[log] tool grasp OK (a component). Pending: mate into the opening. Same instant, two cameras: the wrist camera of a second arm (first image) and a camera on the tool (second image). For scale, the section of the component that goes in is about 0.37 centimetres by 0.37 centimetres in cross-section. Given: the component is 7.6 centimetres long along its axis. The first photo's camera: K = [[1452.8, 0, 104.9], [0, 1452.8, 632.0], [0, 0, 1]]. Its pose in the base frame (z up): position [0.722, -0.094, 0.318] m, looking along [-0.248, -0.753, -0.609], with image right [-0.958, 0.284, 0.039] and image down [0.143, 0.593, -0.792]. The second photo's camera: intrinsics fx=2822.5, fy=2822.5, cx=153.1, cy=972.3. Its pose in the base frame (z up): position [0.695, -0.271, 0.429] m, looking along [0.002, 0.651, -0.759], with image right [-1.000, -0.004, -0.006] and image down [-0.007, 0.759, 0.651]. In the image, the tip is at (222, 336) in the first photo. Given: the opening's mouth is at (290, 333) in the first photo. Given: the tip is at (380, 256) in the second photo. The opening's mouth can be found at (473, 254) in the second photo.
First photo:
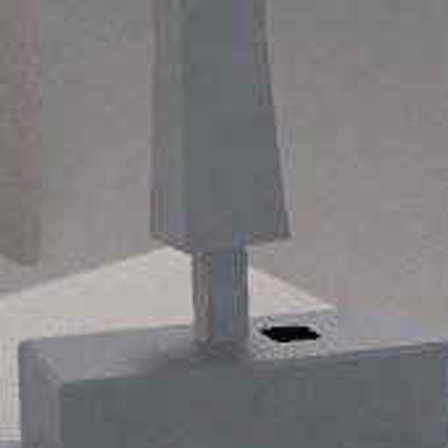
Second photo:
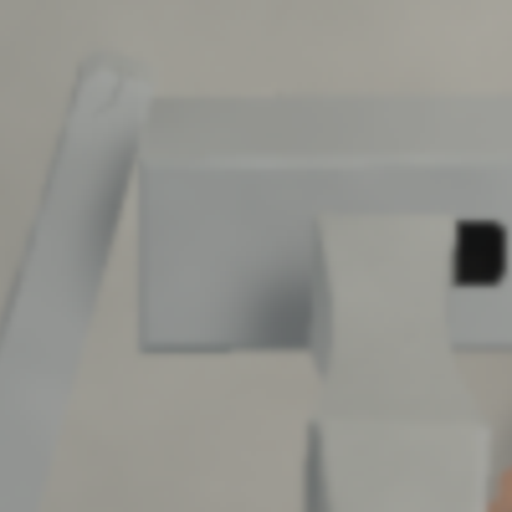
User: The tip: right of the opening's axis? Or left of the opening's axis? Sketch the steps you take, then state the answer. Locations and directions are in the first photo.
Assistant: Tip at (222, 336), opening at (290, 333)
Gap along the axis ≈ 0.3 mm
Pushed straight in, it lands at (222, 340)
Its miss has a component of 67.8 px left
Scale that way ≈ 12.81 px/mm
Offset = 67.8 / 12.81 = 5.3 mm
=> Left
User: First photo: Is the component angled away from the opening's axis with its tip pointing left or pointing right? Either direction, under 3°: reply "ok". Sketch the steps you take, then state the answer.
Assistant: Tip at (222, 336)
20 mm back along its center line: (210, 62)
If it were straight, that would be at (229, 62)
The difference has a component of 20.0 px left
At about 13.99 px/mm, that's 20.0 / 13.99 = 1.4 mm
Its rear end leans asin(1.4 / 20) = 4° that way, so its tip points right
=> Right
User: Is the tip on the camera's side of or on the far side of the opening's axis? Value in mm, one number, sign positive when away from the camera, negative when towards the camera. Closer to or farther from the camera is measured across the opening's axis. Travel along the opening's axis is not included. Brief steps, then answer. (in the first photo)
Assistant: The first photo: tip at (222, 336), opening at (290, 333)
The second photo: tip at (380, 256), opening at (473, 254)
Let g be the gap along the axis, d the offset away from the first photo's camera, and s the offset to the right in the first photo
s ≈ -5.3 mm
In the first photo it looks -0.4 mm out along the axis: 0.96 g + 0.28 d + 0.01 s = -0.4
In the second photo it looks -1.8 mm out along the axis: 0.3 g - 0.7 d + 0.65 s = -1.8
Solving: g = 0.3 mm, d = -2.2 mm
=> -2.2
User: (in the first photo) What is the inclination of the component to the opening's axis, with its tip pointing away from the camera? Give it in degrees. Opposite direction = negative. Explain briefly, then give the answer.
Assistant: If it were straight, the component would be seen about 74° from end-on
It's seen about 76° from end-on
Its rear end leans 76 - 74 = 2° away from the camera, so its tip points towards the camera
=> -2
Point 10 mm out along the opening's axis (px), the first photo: (296, 204)
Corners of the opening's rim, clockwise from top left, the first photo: (255, 329), (303, 324), (325, 338), (276, 343)
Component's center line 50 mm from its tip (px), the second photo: (394, 508)
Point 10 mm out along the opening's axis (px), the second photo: (488, 303)
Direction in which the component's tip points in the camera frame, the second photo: [0.06, -0.46, 0.89]
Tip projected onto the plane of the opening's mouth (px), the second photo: (380, 254)
